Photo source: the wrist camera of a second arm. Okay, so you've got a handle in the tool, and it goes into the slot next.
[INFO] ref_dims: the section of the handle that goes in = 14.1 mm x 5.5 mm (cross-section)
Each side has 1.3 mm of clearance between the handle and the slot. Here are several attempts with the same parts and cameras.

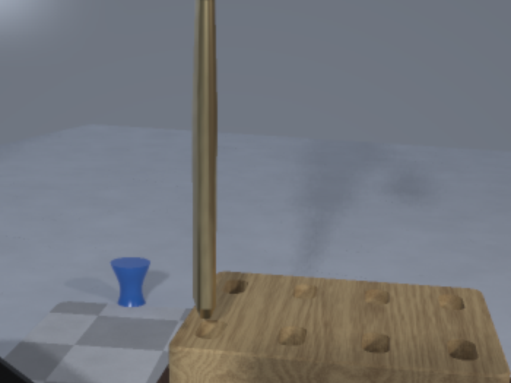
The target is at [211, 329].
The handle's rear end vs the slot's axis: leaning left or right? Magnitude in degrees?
0 degrees
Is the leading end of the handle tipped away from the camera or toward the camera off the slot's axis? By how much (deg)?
Away, 1 degree
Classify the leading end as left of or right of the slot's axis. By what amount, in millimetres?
Left, 2.2 mm
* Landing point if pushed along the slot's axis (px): [203, 328]
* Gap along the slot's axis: 4.6 mm

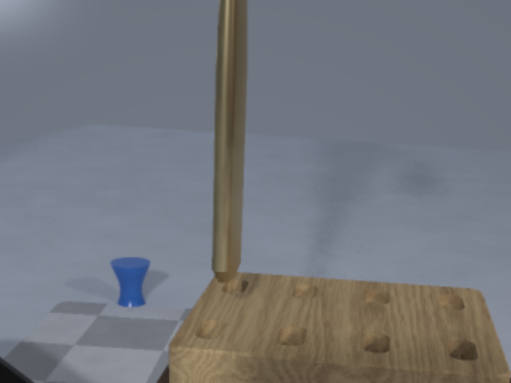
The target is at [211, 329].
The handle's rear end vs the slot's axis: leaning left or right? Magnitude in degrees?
0 degrees
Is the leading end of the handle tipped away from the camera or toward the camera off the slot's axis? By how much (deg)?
0 degrees
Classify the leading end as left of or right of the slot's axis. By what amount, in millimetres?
Right, 4.2 mm
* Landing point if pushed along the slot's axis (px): [225, 330]
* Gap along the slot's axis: 16.1 mm

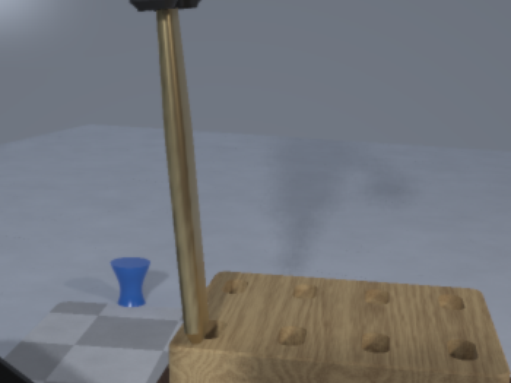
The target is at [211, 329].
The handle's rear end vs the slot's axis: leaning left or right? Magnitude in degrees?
Left, 6 degrees
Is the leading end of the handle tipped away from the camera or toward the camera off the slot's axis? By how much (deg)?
Toward, 1 degree
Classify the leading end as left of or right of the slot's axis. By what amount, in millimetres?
Left, 3.8 mm
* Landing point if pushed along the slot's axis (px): [198, 339]
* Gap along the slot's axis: 0.3 mm

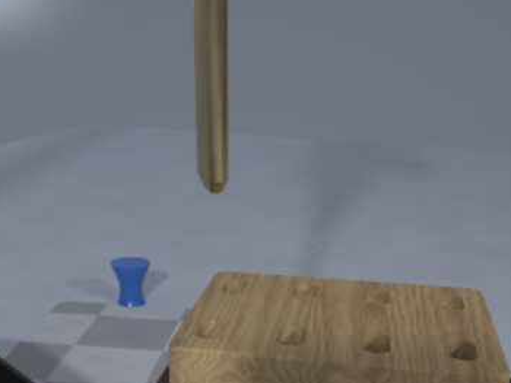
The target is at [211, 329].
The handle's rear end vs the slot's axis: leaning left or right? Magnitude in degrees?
Left, 2 degrees
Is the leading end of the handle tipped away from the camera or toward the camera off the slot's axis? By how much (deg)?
Away, 7 degrees
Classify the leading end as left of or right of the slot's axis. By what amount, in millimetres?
Left, 0.1 mm
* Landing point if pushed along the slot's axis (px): [210, 329]
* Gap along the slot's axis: 41.8 mm

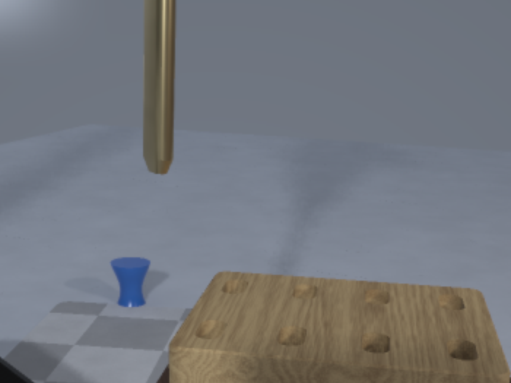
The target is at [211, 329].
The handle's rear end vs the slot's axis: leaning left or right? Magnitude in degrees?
Right, 1 degree
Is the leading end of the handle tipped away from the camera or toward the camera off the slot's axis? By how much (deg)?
Toward, 3 degrees
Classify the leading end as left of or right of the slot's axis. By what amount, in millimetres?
Left, 15.6 mm
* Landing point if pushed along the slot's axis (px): [159, 324]
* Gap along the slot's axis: 45.4 mm

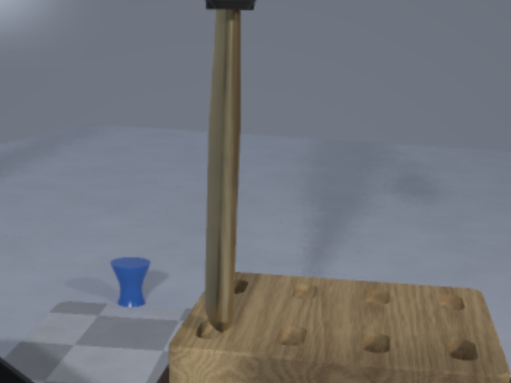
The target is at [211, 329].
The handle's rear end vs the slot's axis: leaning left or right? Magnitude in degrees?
Right, 1 degree
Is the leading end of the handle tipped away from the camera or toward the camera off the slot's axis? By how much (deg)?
Away, 2 degrees
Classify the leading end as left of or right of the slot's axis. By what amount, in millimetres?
Right, 2.1 mm
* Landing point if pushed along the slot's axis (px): [218, 327]
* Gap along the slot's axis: 0.3 mm
